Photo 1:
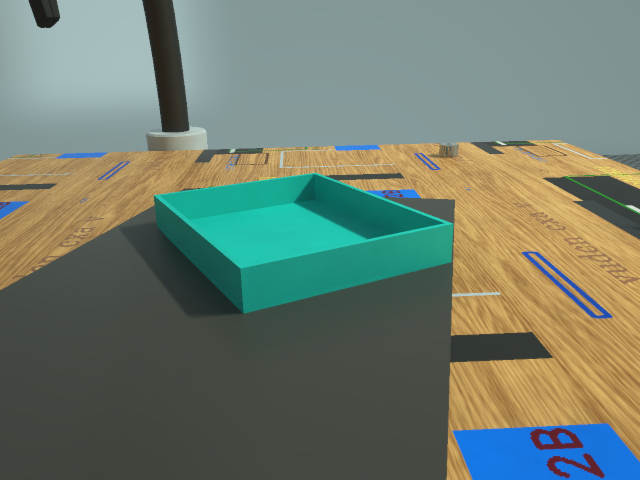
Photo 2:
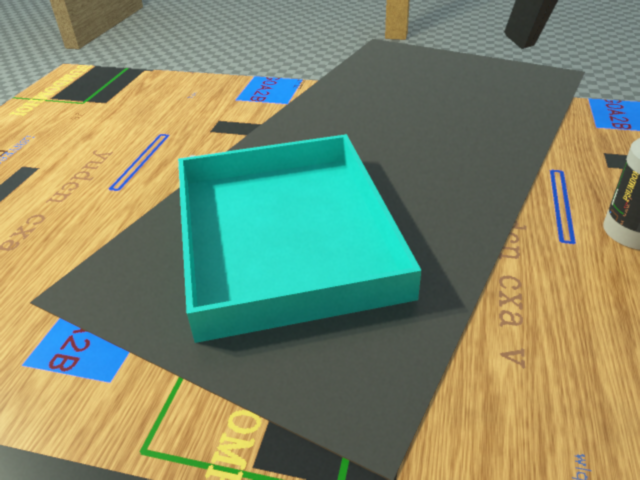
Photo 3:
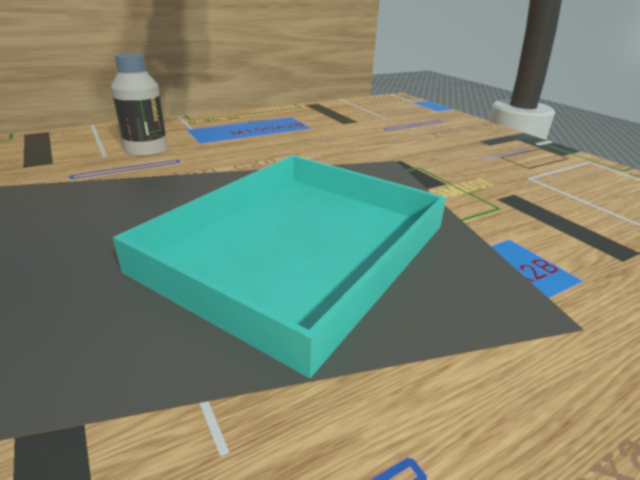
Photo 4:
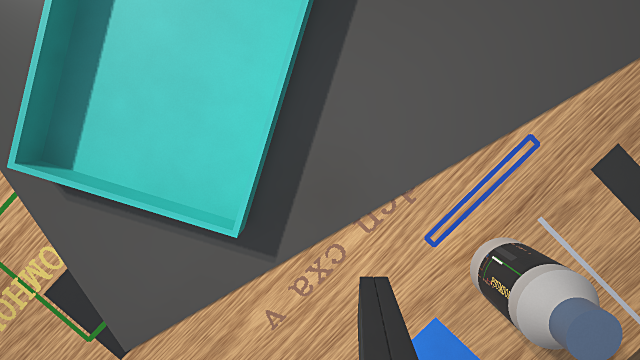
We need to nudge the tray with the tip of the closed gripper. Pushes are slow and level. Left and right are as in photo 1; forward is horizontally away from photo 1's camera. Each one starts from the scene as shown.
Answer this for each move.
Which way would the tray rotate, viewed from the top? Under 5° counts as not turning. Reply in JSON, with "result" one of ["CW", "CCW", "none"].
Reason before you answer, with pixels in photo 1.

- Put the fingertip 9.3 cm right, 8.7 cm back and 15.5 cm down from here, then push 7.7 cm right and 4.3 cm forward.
Center of mass: [289, 233]
Path: [184, 293] to [314, 264]
Looking along the push, its line passes 6.2 cm right of the center of mass.
Pushing on the right turns it counterclockwise.
Answer: {"result": "CCW"}

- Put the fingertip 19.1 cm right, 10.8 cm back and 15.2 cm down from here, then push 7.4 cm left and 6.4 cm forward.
Center of mass: [289, 233]
Path: [349, 301] to [233, 262]
Looking along the push, its line passes 6.8 cm left of the center of mass.
Pushing on the left turns it clockwise.
Answer: {"result": "CW"}

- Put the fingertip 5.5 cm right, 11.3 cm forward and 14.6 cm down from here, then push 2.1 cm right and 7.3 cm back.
Center of mass: [289, 233]
Path: [190, 196] to [197, 218]
Looking along the push, its line passes 6.5 cm right of the center of mass.
Pushing on the right turns it counterclockwise.
Answer: {"result": "CCW"}

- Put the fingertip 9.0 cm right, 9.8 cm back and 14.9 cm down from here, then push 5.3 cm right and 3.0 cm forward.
Center of mass: [289, 233]
Path: [174, 291] to [270, 270]
Looking along the push, its line passes 7.0 cm right of the center of mass.
Pushing on the right turns it counterclockwise.
Answer: {"result": "CCW"}

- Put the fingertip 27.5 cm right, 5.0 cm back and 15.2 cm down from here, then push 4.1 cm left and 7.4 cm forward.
Center of mass: [289, 233]
Path: [474, 261] to [396, 227]
Looking along the push, its line passes 7.7 cm right of the center of mass.
Pushing on the right turns it counterclockwise.
Answer: {"result": "CCW"}

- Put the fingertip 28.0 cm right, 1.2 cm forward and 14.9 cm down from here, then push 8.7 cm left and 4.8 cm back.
Center of mass: [289, 233]
Path: [460, 227] to [348, 252]
Looking along the push, its line passes 6.6 cm left of the center of mass.
Pushing on the left turns it clockwise.
Answer: {"result": "CW"}
